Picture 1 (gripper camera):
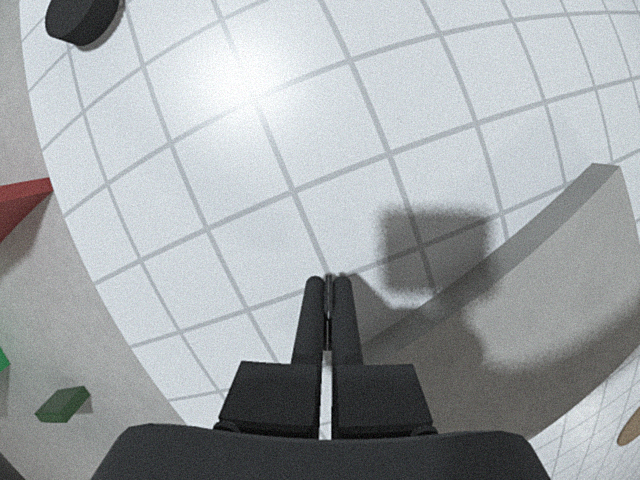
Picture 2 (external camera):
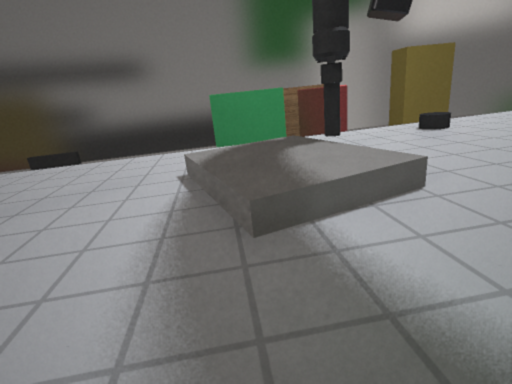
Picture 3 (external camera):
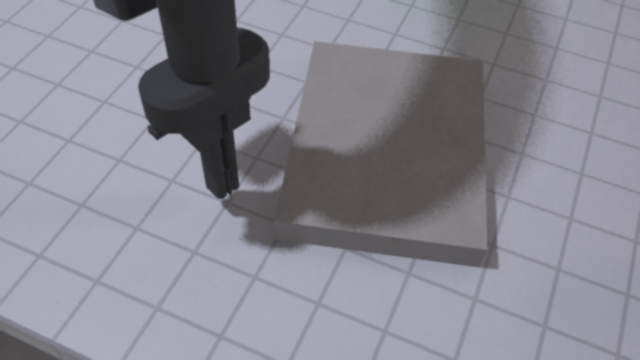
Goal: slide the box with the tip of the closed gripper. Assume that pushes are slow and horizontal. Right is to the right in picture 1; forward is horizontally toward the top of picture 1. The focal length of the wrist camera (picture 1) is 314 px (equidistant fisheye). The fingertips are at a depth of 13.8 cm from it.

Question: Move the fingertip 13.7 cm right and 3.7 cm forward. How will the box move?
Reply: It slides, and turns clockwise by about 10° (seen from above).

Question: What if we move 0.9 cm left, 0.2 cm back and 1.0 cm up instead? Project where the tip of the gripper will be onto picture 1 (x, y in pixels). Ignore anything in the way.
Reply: (305, 309)
